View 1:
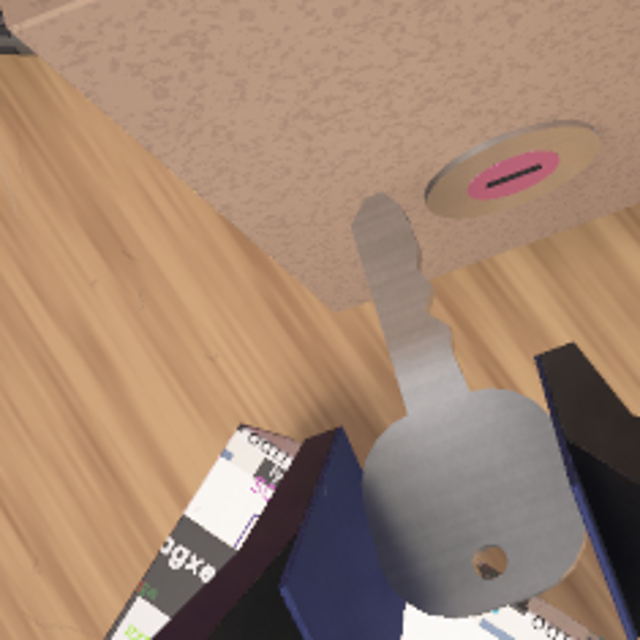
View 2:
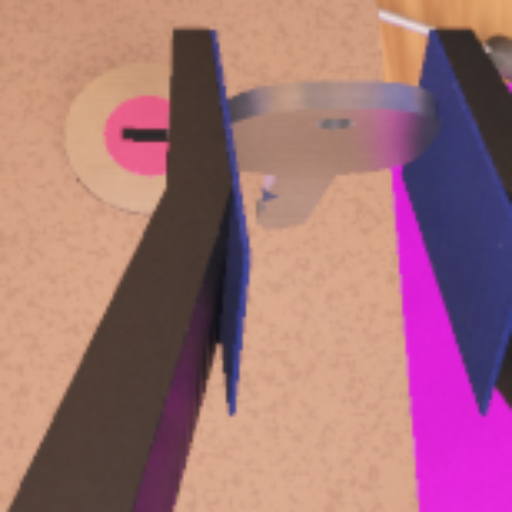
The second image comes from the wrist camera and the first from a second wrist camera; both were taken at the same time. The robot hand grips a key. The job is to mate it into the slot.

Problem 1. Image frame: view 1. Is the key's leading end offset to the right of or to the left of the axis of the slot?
Left

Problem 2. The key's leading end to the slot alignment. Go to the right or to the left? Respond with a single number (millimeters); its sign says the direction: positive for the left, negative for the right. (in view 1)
-19.1

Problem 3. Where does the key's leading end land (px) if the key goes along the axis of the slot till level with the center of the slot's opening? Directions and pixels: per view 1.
(372, 185)

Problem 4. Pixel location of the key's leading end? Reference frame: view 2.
(273, 221)

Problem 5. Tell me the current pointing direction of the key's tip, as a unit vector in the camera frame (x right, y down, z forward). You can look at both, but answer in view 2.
[0.00, 0.33, 0.94]

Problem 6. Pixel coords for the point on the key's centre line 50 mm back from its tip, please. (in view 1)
(491, 560)

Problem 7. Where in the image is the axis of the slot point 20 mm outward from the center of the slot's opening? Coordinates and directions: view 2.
(154, 72)

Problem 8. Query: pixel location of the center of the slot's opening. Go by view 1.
(513, 176)

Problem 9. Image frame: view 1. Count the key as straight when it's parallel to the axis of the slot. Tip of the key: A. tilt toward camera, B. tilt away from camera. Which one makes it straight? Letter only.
A

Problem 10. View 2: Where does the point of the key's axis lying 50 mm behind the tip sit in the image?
(333, 111)

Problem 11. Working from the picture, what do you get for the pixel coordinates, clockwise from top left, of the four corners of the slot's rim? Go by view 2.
(122, 127), (176, 129), (176, 143), (121, 140)

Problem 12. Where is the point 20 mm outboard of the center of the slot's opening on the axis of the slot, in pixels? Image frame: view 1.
(559, 299)

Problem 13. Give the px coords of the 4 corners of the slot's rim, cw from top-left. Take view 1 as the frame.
(485, 183), (540, 162), (541, 168), (486, 189)

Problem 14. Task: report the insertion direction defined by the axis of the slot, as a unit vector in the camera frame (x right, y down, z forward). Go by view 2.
[0.00, 0.47, 0.88]

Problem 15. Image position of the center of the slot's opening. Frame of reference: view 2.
(149, 135)

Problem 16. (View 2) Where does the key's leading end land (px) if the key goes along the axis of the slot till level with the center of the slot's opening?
(271, 226)

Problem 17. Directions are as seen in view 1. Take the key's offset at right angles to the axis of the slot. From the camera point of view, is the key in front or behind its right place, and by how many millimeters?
In front, 14.9 mm

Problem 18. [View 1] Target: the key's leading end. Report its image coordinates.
(376, 198)
